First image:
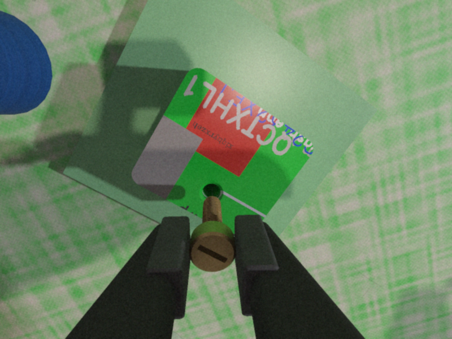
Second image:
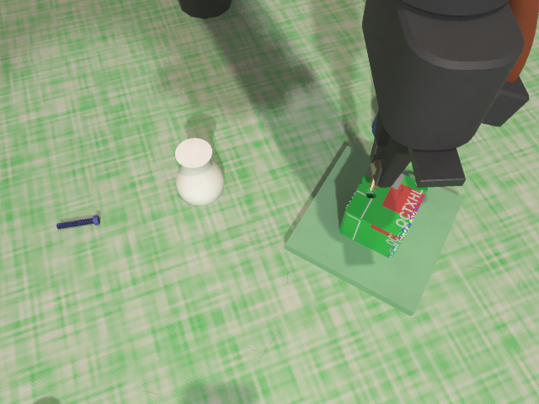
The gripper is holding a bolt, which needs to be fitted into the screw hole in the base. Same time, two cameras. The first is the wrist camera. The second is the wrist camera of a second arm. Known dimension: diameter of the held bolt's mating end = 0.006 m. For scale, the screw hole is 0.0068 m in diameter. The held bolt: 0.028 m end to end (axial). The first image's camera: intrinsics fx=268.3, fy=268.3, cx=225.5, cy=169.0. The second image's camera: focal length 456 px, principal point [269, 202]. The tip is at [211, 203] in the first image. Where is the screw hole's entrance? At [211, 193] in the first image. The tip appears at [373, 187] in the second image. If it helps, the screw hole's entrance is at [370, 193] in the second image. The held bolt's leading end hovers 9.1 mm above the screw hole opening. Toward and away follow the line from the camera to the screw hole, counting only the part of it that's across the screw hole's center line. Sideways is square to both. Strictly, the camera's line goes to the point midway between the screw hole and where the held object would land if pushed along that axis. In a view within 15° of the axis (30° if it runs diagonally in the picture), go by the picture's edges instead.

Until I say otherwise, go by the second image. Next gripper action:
It's lined up and straight, so guide it straight in.
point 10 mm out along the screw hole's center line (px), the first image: [211, 204]
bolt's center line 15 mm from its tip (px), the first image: [212, 226]
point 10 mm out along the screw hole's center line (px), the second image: [373, 186]
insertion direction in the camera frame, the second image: [-0.01, 0.51, 0.86]
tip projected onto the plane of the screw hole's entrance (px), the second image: [370, 193]
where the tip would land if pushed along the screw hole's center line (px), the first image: [211, 193]
